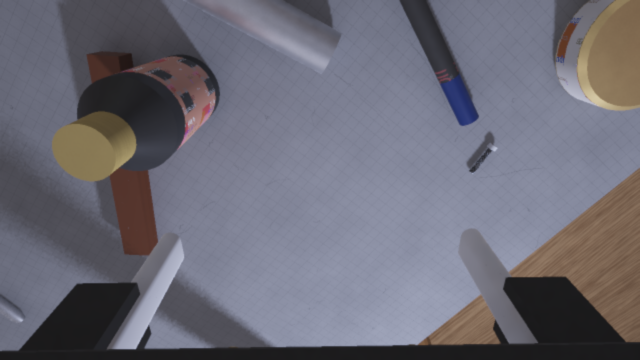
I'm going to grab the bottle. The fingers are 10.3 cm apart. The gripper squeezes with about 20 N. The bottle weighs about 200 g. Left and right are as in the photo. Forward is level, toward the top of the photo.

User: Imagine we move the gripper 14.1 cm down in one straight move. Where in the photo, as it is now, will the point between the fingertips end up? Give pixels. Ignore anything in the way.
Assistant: (319, 130)

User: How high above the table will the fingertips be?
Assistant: 4.5 cm

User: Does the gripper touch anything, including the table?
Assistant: No

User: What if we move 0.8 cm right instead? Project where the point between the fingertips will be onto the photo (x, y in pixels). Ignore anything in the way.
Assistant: (341, 243)

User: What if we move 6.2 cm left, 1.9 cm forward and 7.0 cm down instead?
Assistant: (201, 136)
